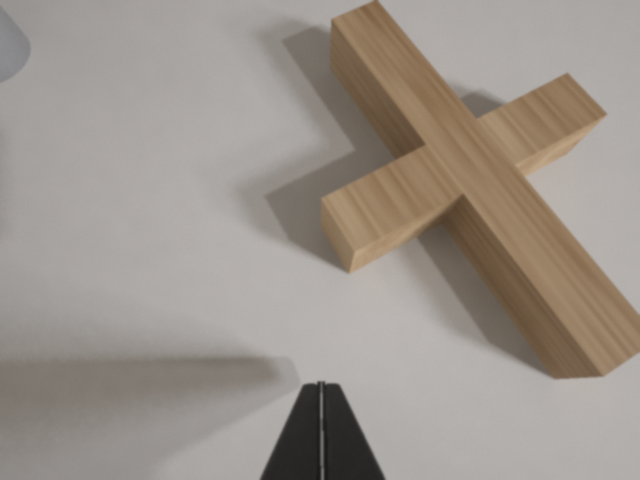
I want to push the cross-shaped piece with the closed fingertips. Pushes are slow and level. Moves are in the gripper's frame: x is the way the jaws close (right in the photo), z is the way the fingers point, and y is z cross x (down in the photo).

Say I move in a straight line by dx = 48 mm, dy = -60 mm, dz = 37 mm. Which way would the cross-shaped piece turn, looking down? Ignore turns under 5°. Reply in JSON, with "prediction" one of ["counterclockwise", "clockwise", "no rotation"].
{"prediction": "no rotation"}

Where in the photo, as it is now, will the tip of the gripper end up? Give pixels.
(474, 150)

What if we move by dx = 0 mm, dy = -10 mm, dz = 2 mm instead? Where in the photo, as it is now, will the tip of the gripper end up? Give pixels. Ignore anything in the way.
(320, 354)

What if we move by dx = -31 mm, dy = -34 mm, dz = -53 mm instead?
(39, 390)
